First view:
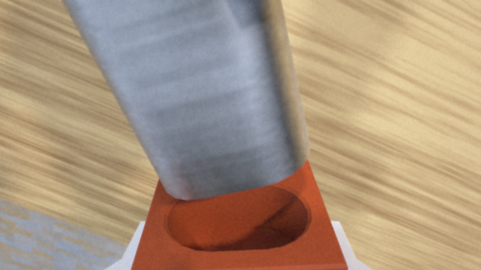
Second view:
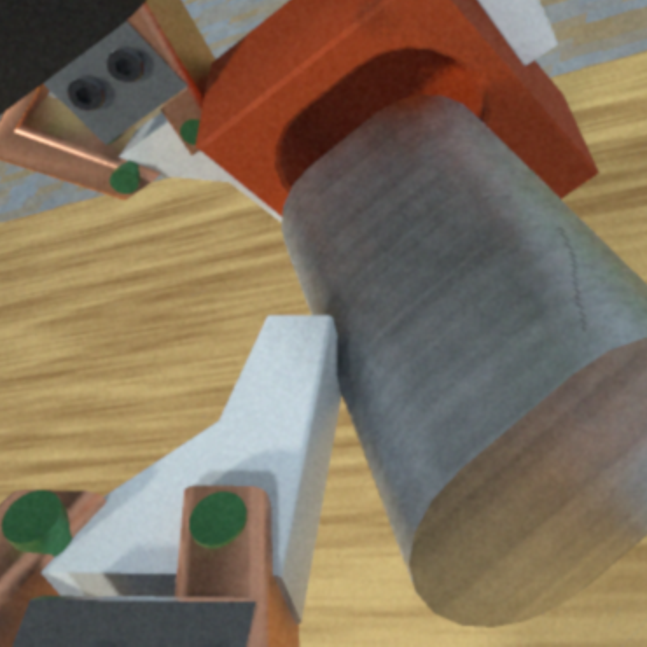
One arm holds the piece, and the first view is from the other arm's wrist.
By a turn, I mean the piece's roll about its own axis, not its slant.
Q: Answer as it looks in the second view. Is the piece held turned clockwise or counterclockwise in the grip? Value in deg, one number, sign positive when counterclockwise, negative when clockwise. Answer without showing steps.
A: 33.3
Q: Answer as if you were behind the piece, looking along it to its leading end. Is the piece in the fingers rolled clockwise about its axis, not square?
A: No
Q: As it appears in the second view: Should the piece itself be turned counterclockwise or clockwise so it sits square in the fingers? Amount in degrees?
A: Clockwise, 33.3°
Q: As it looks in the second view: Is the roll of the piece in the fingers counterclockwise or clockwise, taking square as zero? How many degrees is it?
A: Counterclockwise, 33.3°
